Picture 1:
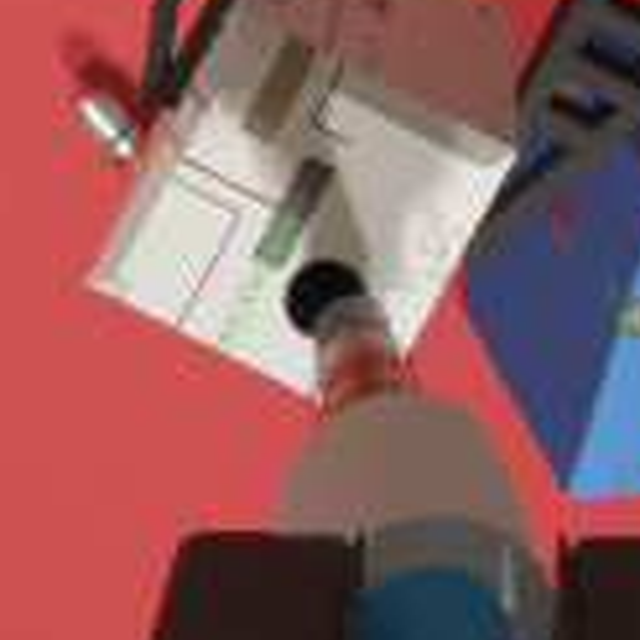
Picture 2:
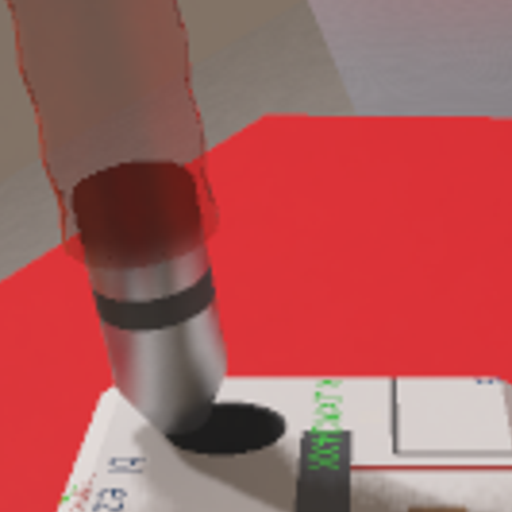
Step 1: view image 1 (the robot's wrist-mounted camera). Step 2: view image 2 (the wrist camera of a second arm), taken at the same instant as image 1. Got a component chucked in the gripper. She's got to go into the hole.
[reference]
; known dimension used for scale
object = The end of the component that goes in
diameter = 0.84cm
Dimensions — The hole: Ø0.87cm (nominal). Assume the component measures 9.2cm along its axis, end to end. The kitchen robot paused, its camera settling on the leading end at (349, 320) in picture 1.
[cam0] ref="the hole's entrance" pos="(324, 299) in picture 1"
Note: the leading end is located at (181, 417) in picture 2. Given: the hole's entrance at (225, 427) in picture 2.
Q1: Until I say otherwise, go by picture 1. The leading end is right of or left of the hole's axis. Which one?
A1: right
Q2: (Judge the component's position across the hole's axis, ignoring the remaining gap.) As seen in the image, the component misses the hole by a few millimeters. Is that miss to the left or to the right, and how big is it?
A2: To the right, 3.0 mm
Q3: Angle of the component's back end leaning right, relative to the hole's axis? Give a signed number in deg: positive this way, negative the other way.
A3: 8
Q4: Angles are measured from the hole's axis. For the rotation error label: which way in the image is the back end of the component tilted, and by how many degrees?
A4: Right, 8°
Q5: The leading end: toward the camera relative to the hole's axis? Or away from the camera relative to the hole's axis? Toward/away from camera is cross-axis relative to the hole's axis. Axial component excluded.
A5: away
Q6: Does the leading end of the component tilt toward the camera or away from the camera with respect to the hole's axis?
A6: away
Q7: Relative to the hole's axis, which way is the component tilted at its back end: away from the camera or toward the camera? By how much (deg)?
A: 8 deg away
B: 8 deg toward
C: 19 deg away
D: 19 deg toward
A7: B
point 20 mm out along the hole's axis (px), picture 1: (305, 400)
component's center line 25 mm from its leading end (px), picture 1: (372, 421)
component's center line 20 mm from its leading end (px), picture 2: (129, 173)
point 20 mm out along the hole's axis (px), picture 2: (212, 163)
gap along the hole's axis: 0.6 mm
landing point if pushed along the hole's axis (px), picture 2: (181, 424)
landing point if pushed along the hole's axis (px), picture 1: (349, 318)
